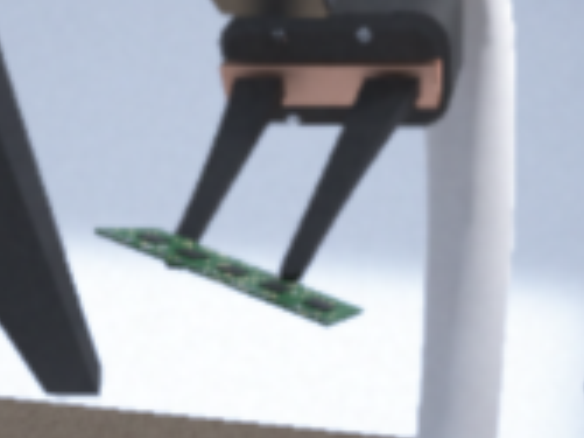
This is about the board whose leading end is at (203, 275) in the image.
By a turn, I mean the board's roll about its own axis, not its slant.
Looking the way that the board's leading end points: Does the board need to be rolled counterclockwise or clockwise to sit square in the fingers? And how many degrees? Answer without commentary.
14° clockwise

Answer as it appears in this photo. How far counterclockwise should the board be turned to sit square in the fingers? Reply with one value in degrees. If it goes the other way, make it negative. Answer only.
14

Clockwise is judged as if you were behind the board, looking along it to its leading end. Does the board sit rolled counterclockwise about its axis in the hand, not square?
yes
